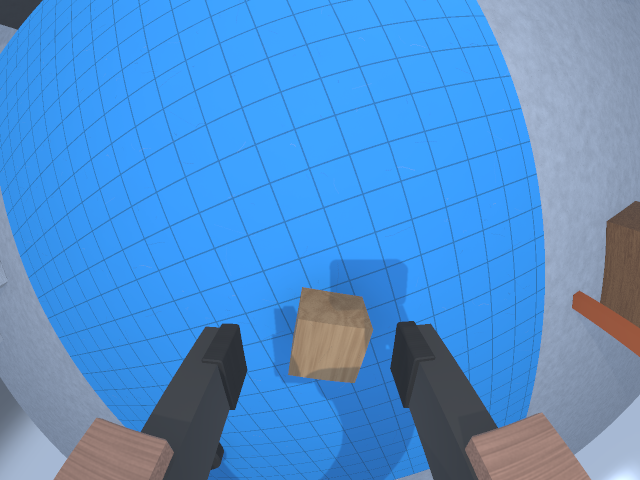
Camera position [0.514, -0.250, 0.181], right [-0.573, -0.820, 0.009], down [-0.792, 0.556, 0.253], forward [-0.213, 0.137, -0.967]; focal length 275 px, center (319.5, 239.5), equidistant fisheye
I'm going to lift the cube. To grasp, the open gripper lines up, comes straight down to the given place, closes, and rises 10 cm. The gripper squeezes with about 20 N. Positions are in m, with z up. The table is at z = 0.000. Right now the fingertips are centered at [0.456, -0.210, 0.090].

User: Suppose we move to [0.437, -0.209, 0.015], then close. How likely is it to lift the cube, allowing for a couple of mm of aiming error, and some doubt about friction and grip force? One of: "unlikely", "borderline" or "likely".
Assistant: likely

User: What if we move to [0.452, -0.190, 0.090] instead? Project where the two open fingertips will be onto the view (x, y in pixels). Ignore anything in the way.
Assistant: [219, 372] and [358, 375]

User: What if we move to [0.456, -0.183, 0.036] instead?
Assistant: [232, 314] and [333, 315]

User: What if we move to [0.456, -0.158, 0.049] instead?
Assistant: [200, 342] and [299, 347]

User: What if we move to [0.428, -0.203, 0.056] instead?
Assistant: [282, 351] and [391, 348]
